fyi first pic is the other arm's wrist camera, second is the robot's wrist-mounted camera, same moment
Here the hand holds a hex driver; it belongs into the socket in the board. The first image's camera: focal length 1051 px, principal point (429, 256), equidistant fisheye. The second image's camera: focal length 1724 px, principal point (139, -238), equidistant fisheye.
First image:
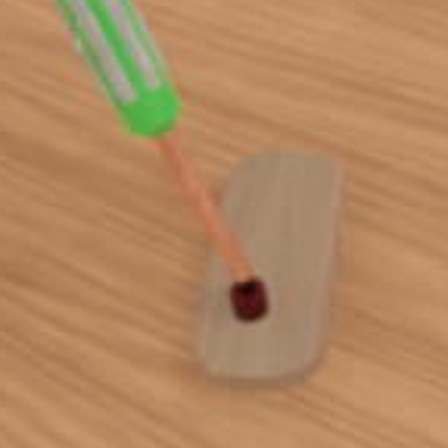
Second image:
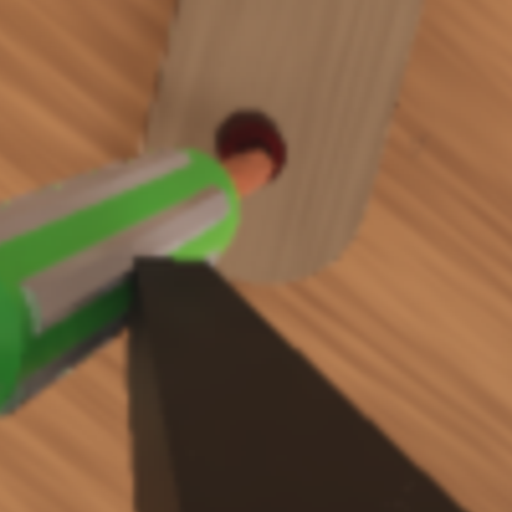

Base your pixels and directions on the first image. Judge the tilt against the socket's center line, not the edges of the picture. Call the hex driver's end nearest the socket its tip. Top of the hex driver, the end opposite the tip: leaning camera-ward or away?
Away
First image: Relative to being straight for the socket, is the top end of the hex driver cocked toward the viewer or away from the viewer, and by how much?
Away from the viewer, 14°
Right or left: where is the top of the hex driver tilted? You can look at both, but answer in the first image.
left
